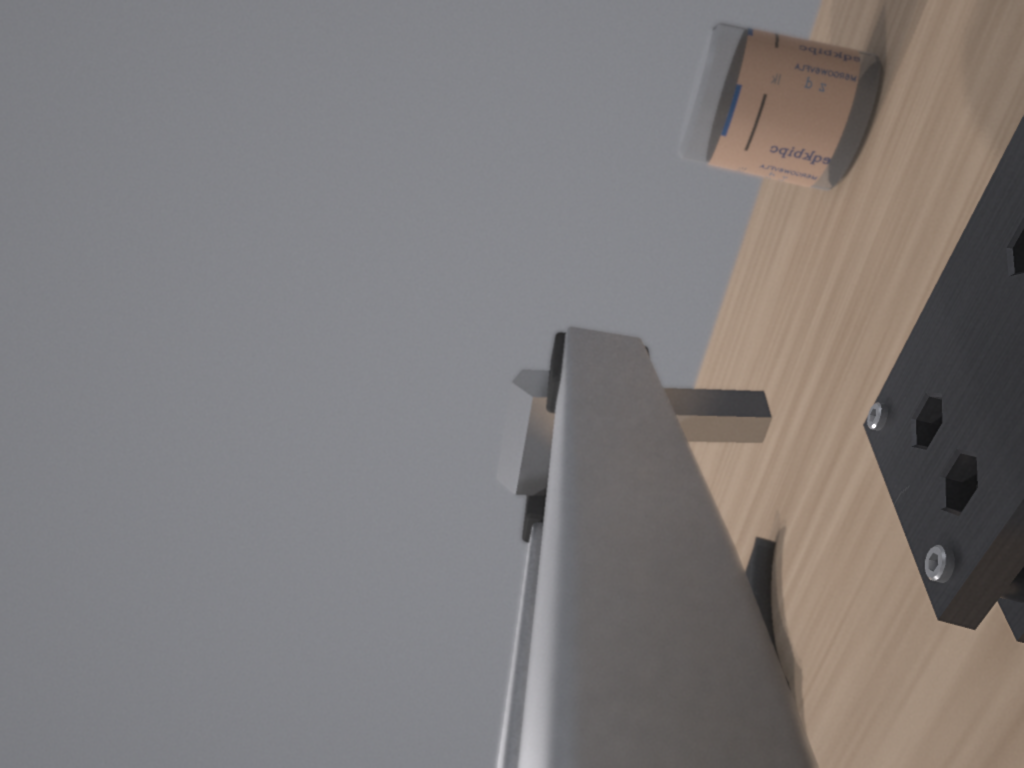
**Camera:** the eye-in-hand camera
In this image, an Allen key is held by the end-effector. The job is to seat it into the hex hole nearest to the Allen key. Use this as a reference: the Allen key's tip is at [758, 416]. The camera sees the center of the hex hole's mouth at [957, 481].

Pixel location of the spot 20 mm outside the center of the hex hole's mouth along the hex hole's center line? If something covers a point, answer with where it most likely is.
[819, 447]
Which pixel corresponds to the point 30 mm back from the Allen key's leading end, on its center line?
[569, 411]
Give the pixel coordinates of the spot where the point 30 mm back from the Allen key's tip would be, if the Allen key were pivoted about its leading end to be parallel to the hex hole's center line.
[566, 368]
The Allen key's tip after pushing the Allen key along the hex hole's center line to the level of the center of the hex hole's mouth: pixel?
[950, 463]
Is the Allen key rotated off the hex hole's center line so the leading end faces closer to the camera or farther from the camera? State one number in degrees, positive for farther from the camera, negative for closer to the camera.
18
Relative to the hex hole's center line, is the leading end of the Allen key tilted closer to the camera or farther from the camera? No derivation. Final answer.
Farther
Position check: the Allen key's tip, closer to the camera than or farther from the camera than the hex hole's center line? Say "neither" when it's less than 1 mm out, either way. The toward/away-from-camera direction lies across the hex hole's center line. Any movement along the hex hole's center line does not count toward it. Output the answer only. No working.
Farther
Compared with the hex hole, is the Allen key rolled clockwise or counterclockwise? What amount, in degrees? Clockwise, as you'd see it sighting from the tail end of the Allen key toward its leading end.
Counterclockwise, 3 degrees
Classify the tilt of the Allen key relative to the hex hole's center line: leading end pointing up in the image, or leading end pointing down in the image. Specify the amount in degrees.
Up, 11 degrees
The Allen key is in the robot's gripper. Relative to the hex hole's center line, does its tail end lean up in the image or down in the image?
Down
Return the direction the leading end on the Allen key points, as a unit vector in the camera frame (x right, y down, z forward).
[0.98, 0.03, 0.22]
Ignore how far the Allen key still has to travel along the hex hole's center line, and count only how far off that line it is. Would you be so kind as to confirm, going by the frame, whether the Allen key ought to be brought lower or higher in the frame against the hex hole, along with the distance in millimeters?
Lower, 2.3 mm
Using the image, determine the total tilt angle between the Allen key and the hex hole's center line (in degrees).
21 degrees
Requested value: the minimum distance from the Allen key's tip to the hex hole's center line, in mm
4.0 mm
